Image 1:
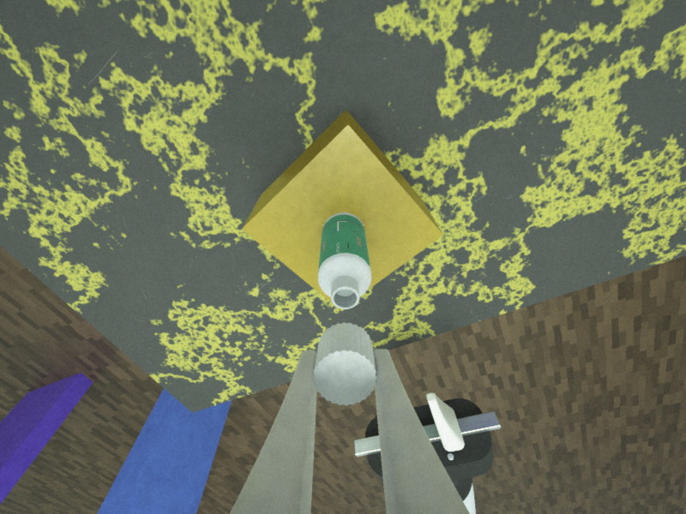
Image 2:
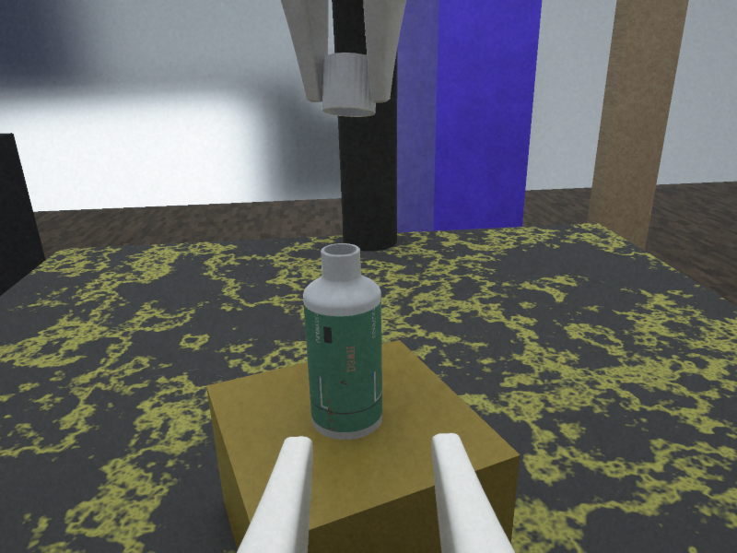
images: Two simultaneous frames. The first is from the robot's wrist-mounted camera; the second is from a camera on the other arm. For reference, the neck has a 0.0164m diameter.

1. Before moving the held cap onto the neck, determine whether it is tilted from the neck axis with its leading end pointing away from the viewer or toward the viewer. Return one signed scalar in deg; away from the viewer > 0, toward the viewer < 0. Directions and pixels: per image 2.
-15

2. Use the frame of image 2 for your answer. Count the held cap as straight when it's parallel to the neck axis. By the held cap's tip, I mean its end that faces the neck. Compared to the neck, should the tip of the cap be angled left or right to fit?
Right.

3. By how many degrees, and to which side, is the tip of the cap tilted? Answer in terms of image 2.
5° to the left

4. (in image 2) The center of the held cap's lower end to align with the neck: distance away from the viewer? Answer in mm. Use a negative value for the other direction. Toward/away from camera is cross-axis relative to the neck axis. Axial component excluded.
-17
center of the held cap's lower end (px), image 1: (345, 347)
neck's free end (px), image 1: (345, 298)
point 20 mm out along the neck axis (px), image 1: (345, 322)
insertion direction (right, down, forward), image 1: [-0.01, -0.52, 0.86]
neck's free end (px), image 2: (340, 249)
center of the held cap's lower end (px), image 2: (348, 112)
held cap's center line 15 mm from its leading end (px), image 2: (350, 74)
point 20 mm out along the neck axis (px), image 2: (338, 202)
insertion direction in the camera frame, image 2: [0.02, 0.93, 0.38]
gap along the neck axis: 53 mm
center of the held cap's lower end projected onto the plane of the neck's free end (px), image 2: (352, 236)
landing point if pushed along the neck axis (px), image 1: (343, 273)
